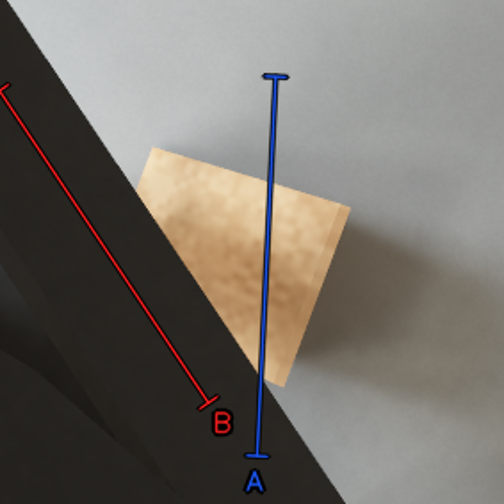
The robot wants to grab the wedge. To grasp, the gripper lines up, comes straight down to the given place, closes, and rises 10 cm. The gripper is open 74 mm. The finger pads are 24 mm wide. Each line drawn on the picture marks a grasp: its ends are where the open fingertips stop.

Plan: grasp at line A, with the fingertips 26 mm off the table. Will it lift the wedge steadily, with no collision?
Yes.
